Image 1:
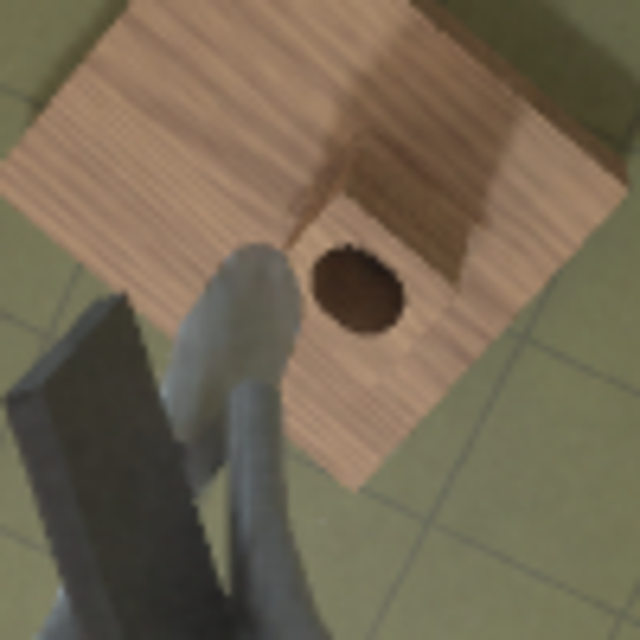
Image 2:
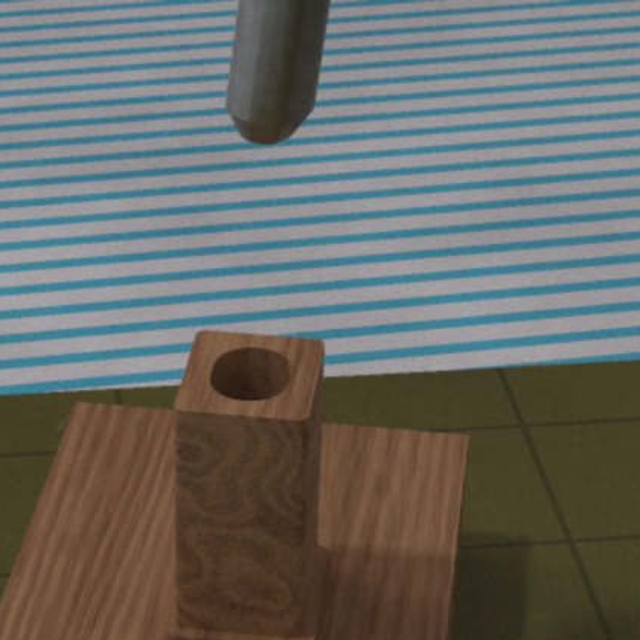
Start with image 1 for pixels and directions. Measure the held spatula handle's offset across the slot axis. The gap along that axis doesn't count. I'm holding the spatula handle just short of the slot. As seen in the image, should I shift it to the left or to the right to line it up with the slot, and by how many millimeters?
To the right, 8.6 mm
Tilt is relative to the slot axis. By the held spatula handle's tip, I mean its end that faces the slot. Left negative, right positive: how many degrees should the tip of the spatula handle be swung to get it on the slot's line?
4°
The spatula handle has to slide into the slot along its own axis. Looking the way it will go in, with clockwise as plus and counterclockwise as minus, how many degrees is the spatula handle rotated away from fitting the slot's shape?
+32°
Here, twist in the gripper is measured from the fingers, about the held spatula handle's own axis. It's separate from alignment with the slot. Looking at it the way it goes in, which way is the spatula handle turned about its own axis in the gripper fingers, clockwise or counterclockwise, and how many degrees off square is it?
18° counterclockwise
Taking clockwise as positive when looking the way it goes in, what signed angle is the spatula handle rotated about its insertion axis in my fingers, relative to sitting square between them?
-18°
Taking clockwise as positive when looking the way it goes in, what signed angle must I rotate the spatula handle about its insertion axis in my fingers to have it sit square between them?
18°
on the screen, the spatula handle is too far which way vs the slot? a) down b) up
b
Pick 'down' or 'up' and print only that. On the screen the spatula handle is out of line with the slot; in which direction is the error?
up
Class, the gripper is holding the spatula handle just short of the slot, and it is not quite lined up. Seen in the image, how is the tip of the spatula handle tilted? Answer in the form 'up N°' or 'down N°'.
down 5°
